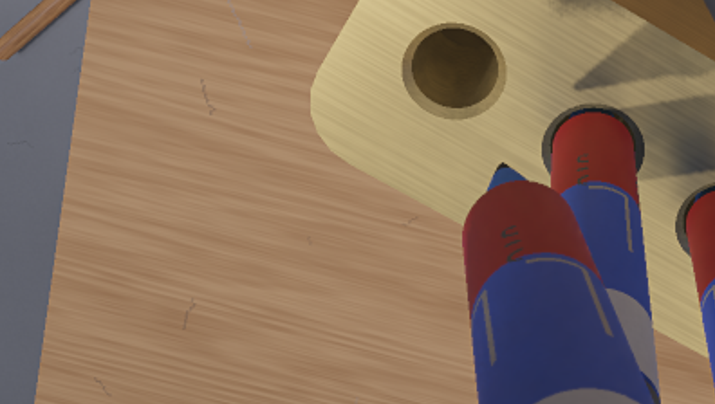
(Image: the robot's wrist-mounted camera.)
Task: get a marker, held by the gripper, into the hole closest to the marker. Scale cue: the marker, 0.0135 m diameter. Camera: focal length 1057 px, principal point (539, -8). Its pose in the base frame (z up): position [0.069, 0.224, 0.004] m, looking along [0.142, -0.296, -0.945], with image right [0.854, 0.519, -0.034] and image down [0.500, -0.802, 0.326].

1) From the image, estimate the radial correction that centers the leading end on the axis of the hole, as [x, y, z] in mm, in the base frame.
[-10.3, -1.0, 0.0]

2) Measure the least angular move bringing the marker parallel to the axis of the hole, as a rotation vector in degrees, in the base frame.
[14, -1, 0]

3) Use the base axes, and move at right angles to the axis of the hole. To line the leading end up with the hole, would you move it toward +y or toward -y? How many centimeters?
-y, 0.10 cm

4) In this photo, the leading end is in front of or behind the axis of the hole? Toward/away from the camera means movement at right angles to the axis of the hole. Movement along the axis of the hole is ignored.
behind

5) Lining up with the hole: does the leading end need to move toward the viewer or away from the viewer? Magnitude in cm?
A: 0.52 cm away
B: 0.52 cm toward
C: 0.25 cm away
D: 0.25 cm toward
D

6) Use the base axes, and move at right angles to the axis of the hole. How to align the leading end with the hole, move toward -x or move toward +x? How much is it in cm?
-x, 1.03 cm

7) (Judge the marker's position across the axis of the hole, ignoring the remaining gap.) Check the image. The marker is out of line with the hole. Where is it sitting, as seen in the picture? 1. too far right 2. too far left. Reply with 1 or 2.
1

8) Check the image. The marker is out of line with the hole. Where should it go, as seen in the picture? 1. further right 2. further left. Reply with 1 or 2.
2

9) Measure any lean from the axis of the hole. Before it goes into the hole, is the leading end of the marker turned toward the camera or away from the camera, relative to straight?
away

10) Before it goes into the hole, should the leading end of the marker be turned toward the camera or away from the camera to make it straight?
toward
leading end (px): (502, 167)
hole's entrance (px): (454, 72)
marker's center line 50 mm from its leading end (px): (541, 317)
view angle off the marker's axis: 17.0°
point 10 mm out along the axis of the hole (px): (446, 98)
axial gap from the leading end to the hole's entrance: 2.33 cm
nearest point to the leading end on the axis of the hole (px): (435, 137)
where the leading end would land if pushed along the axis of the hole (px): (512, 98)
